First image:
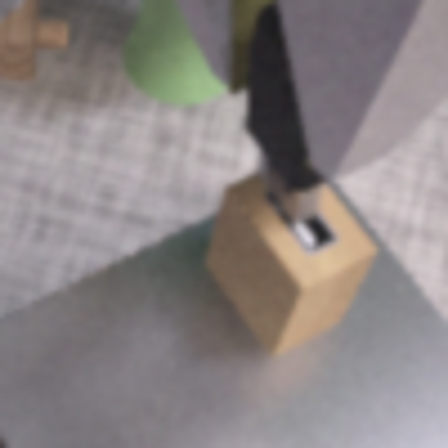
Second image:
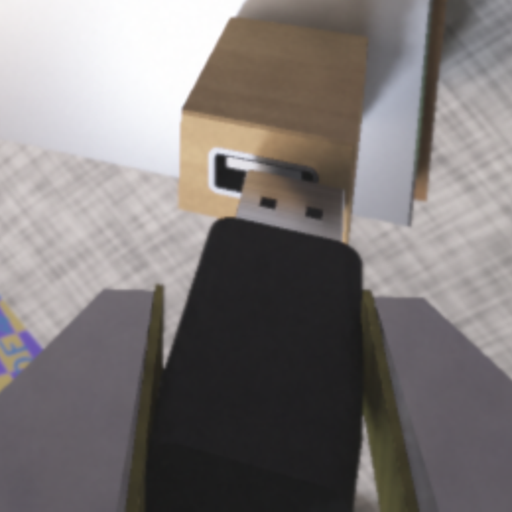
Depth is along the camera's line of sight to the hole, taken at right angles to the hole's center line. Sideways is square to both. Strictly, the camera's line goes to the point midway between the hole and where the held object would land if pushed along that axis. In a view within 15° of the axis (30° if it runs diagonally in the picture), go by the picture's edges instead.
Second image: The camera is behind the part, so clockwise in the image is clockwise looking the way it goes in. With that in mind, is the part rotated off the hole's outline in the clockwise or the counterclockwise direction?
It's rotated off in the clockwise direction.
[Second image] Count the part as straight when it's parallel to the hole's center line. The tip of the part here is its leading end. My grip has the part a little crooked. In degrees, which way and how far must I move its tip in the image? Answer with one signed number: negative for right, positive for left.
-2°
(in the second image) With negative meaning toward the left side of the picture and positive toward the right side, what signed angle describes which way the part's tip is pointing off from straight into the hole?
-2°
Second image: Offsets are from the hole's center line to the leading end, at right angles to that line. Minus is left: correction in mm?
-4.2 mm
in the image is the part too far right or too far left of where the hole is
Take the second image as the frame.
too far right
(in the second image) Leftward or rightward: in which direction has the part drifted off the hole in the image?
Rightward
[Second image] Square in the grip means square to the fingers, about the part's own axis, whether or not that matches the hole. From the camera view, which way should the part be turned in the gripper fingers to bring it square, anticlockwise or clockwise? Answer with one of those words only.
anticlockwise
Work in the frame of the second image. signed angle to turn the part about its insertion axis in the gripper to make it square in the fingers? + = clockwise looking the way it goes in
-4°
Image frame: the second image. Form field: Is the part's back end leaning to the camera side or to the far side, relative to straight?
The back end leans 7° to the camera side.
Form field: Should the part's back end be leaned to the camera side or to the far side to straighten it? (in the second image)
The back end should be leaned 7° to the far side.
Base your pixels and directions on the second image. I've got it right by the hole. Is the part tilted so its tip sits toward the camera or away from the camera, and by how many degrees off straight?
Tip away from the camera, 7°
